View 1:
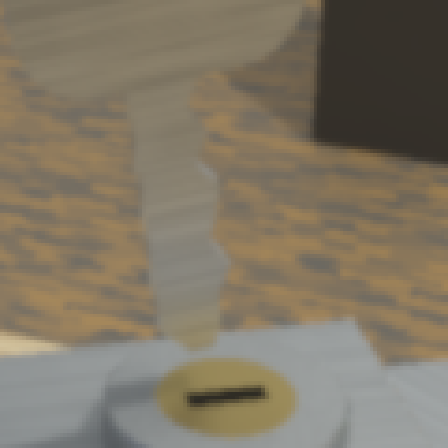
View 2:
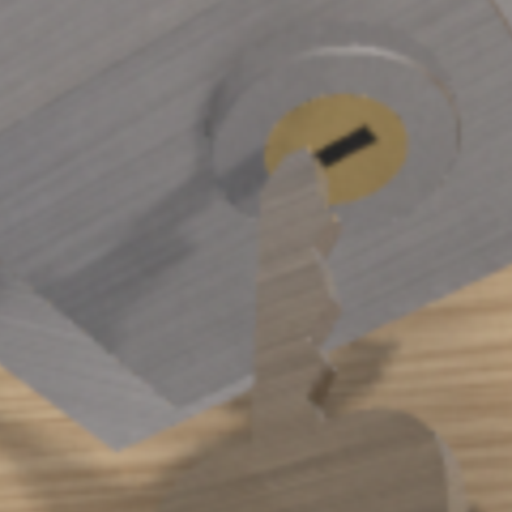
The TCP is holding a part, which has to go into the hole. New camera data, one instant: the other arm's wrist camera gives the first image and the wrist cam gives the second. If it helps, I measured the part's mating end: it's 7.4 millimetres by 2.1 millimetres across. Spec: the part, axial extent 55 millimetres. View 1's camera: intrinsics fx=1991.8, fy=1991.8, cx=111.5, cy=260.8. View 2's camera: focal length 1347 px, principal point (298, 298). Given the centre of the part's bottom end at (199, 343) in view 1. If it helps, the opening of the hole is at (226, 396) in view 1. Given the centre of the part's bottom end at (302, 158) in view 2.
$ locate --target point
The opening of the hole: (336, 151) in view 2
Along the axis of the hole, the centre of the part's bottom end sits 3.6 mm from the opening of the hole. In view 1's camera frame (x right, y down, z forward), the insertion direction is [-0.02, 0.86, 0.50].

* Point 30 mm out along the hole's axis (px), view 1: (242, 108)
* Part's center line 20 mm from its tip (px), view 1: (177, 163)
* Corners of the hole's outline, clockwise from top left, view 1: (183, 394), (262, 385), (269, 399), (189, 408)
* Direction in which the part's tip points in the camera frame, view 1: [0.13, 0.82, 0.55]
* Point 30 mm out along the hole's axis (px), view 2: (383, 406)
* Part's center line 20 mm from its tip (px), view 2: (299, 343)
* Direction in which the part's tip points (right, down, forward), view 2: [0.01, -0.81, 0.59]
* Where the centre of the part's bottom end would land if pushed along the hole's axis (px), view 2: (298, 131)
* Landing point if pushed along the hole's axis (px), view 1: (198, 374)
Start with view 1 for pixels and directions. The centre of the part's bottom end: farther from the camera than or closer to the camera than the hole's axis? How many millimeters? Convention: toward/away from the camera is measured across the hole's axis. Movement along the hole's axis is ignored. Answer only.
3 mm farther
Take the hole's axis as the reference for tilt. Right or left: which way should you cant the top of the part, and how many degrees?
Right, 8 degrees
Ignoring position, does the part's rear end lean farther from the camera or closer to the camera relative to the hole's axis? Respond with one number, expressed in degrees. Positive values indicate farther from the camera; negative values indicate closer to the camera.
-4
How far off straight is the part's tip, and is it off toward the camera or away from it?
4°, away from the camera
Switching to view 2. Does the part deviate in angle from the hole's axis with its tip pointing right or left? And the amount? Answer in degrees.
7° right
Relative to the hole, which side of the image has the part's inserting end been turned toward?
Right
